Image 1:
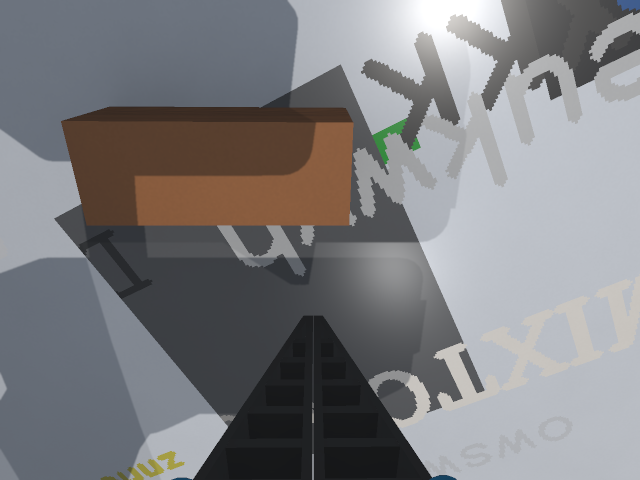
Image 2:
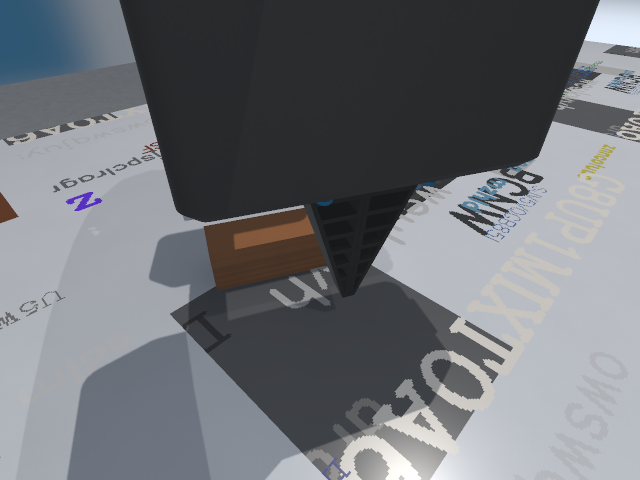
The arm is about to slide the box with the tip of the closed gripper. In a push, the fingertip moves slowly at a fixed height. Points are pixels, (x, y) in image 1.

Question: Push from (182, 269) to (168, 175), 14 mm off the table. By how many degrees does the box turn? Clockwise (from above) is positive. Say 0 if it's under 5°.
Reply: 23
